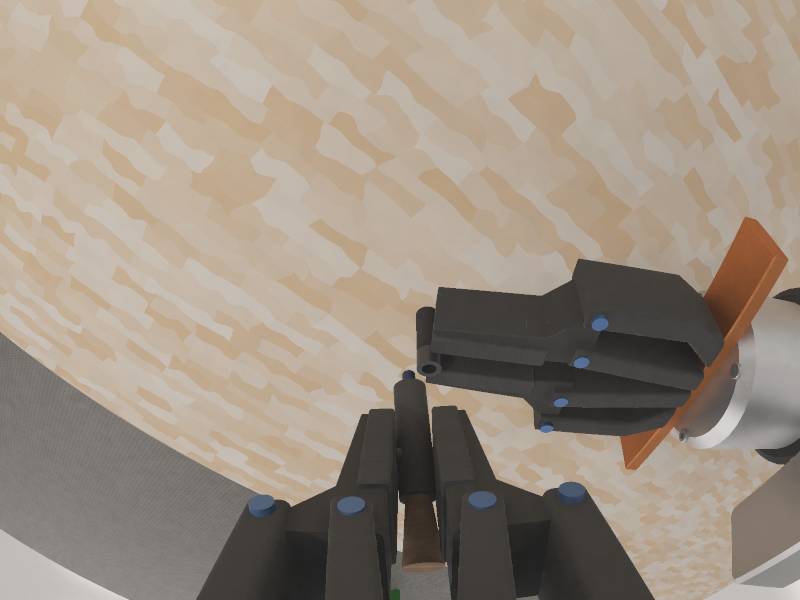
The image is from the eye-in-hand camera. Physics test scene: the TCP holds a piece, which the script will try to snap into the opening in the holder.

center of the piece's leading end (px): (408, 373)
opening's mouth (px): (429, 369)
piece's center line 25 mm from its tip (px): (414, 451)
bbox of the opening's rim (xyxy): [421, 364, 436, 373]
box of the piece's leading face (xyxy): [401, 369, 414, 377]
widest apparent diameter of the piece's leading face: 13 px
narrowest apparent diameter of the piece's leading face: 8 px
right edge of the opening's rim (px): (436, 369)
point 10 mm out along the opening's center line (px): (430, 397)
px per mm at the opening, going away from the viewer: 2.2
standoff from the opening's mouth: 1.6 mm
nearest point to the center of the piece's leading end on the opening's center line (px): (429, 373)
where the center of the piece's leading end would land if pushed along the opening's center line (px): (408, 369)

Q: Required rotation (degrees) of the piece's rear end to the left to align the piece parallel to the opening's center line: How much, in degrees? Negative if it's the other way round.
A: +3.8

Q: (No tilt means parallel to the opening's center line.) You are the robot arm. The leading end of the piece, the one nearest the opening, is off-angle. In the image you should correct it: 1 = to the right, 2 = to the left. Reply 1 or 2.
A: 1
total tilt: 3.8°
